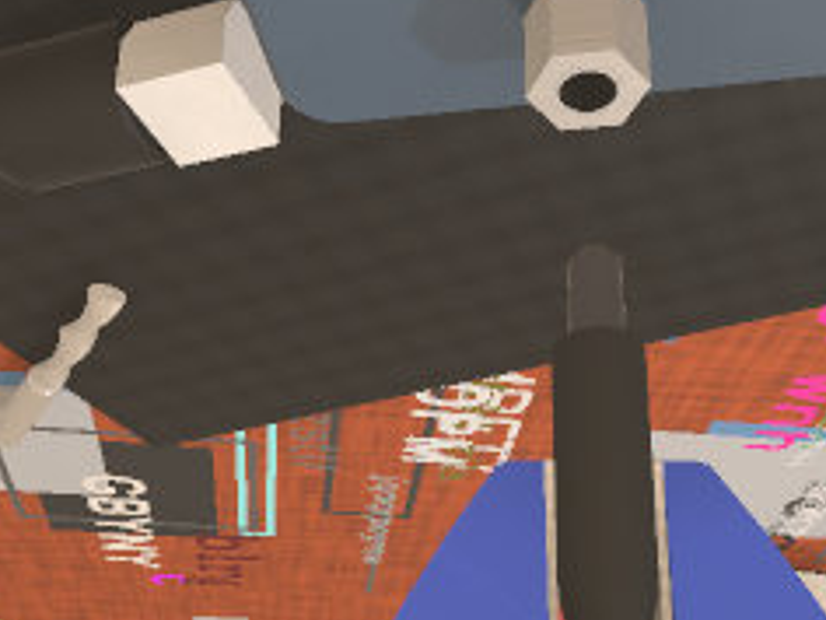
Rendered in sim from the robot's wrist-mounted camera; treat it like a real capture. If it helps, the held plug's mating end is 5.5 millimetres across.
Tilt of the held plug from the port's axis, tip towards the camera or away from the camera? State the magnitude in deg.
0°
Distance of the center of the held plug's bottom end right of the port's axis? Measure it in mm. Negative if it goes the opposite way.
-0.1
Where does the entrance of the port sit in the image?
[587, 91]
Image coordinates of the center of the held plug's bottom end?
[594, 257]
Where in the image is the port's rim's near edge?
[587, 71]
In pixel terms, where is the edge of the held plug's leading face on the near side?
[593, 246]
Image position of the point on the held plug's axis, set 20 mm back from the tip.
[601, 433]
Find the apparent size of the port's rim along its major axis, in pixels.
59
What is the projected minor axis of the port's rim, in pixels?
40
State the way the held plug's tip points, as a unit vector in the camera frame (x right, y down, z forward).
[0.00, -0.92, 0.39]
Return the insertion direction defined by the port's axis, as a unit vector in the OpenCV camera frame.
[0.00, -0.92, 0.39]
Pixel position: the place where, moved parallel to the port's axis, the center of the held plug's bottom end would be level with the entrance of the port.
[587, 96]
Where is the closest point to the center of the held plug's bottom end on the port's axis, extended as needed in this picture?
[594, 253]
